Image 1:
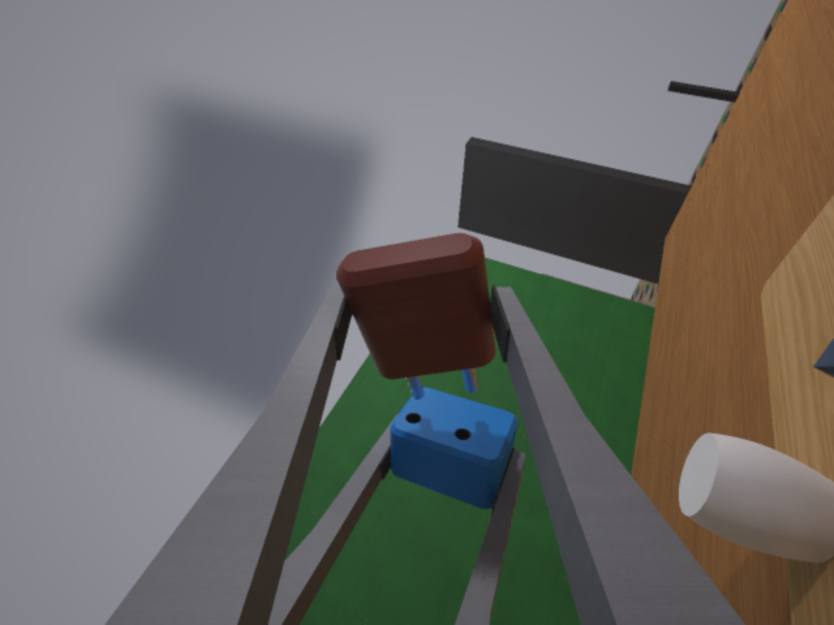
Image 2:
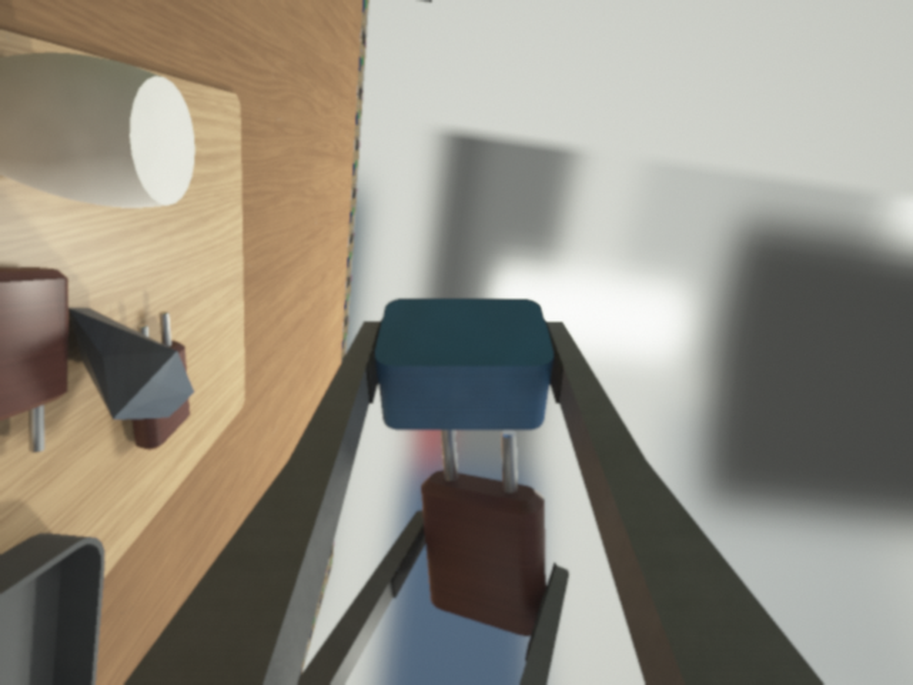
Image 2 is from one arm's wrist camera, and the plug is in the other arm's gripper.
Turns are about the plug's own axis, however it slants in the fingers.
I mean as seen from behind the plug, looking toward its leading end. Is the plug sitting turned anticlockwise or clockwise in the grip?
Anticlockwise
